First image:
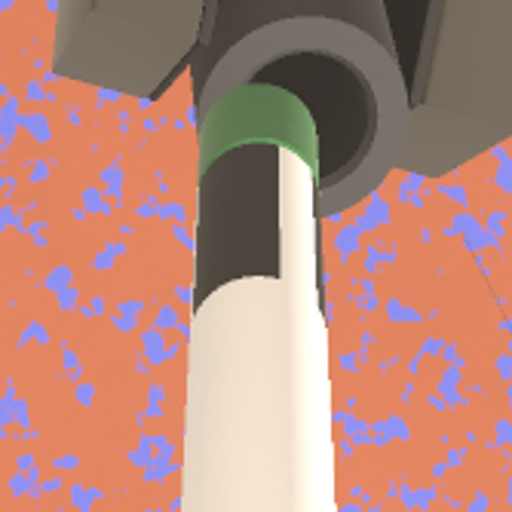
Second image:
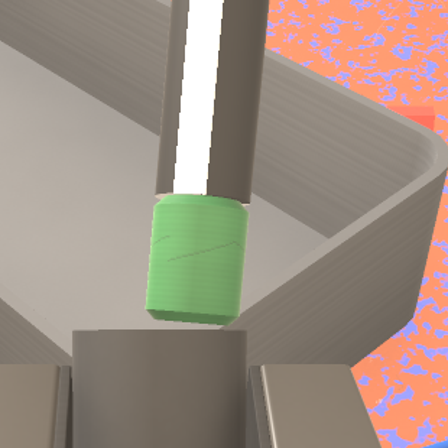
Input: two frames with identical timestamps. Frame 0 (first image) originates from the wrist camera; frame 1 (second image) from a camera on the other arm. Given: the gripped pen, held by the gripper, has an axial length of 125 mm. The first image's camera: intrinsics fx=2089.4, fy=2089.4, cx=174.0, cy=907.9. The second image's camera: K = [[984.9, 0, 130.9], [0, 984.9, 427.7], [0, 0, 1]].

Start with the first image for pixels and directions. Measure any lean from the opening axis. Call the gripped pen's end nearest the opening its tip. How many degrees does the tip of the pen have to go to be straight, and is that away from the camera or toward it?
4°, toward the camera
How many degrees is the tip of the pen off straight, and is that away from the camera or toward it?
4°, away from the camera
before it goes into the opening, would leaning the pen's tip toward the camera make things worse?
no
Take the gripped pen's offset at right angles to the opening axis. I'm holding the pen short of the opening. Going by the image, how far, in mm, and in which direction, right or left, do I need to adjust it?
3.8 mm, right
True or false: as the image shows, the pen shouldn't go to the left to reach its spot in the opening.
True
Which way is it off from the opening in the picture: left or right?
Left
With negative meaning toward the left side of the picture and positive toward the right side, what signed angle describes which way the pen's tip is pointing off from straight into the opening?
+3°
